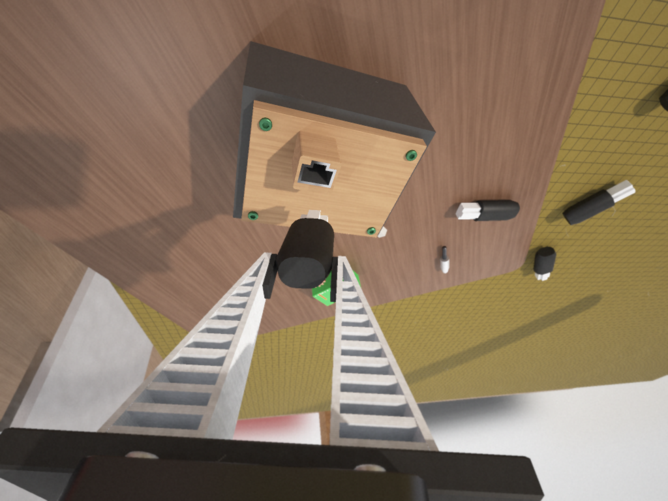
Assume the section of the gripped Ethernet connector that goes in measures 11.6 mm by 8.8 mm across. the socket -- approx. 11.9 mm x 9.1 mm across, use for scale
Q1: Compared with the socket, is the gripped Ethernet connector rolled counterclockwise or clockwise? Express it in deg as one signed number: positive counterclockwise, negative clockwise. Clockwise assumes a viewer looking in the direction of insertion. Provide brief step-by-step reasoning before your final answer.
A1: Across its tip, its midline runs from (301, 221) to (327, 222)
Matched to the socket, that would run from (301, 218) to (327, 225)
So it's rolled about 13° counterclockwise
Answer: 13

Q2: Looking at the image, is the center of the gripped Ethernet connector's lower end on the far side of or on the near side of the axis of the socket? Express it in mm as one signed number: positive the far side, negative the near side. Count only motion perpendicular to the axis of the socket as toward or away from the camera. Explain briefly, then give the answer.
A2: Tip at (314, 221), socket at (316, 176)
Gap along the axis ≈ 4.3 mm
Pushed straight in, it lands at (313, 215)
Its miss has a component of 38.4 px to the far side
Scale that way ≈ 1.82 px/mm
Offset = 38.4 / 1.82 = 21.1 mm
Answer: 21.1

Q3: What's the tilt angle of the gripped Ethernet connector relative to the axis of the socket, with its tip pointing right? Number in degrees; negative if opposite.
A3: 6

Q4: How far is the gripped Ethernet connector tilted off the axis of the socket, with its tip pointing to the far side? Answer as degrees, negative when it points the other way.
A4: 26

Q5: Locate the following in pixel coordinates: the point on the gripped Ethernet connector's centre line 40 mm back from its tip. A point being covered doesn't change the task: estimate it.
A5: (304, 261)

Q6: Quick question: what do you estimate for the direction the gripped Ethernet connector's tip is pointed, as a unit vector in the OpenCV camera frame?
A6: [0.03, -0.41, 0.91]

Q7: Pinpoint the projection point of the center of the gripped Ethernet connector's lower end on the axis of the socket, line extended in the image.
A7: (317, 182)
